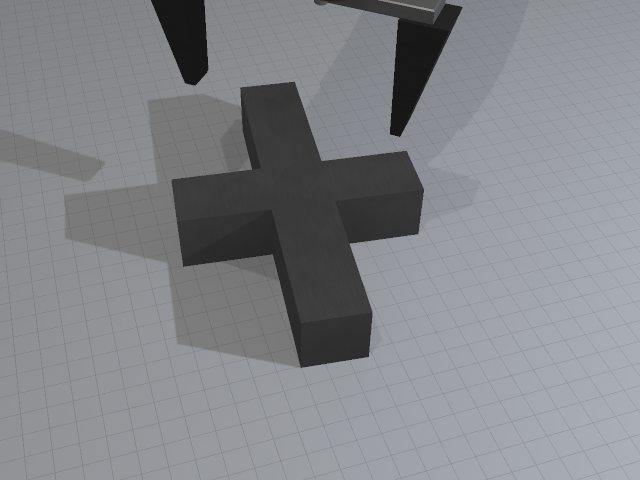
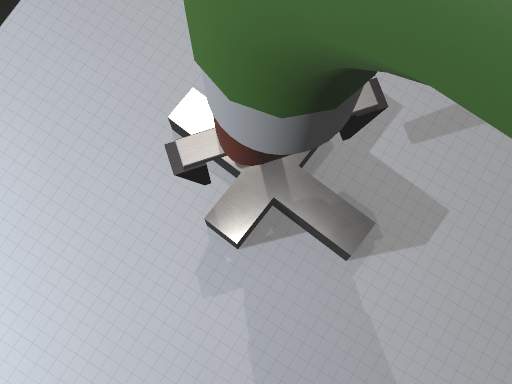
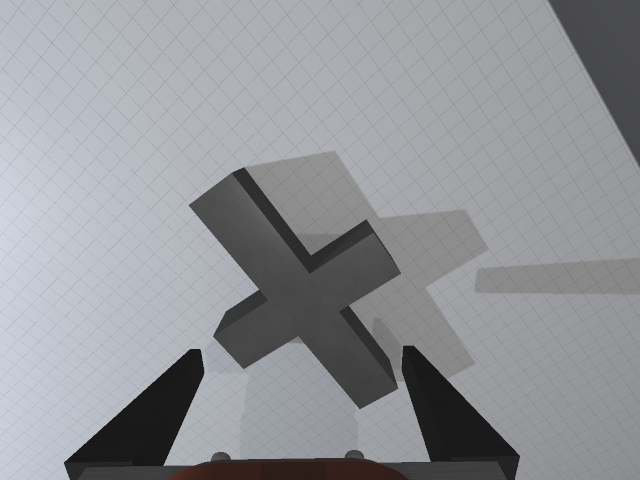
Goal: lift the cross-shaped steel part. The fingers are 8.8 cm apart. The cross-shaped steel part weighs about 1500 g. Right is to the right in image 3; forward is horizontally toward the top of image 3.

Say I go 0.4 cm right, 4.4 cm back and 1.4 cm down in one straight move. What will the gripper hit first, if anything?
Nothing
